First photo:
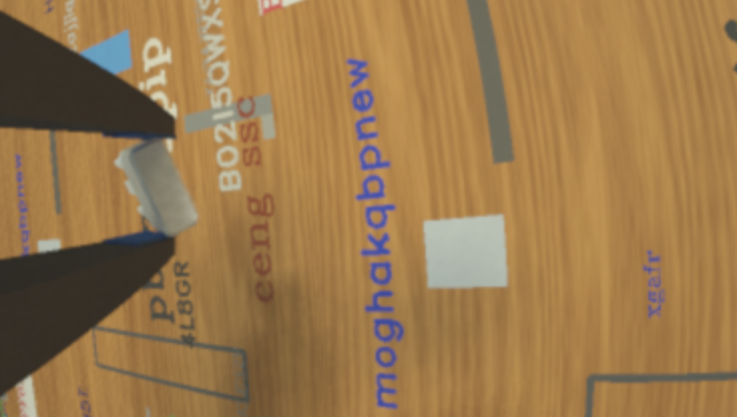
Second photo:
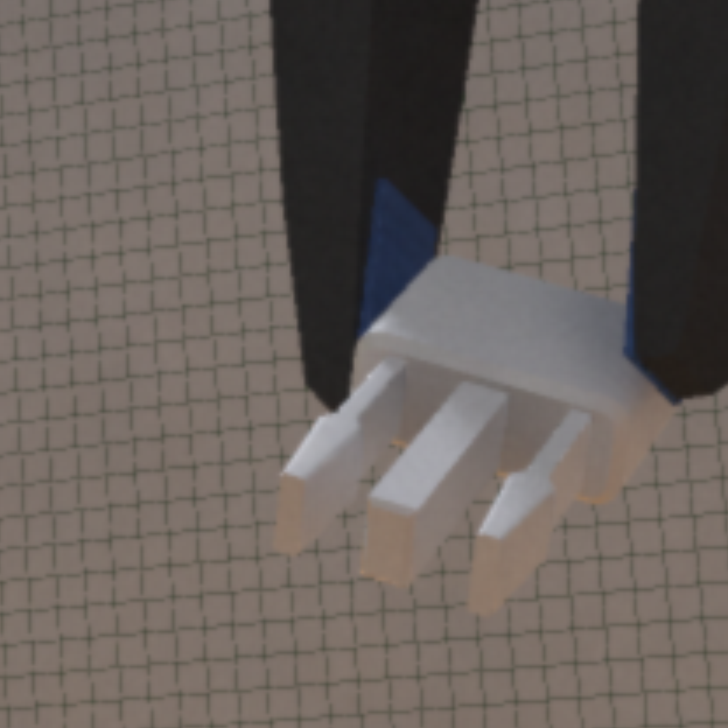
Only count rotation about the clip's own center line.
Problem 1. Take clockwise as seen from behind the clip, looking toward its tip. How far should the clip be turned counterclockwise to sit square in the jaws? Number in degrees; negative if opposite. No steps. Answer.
-26.0
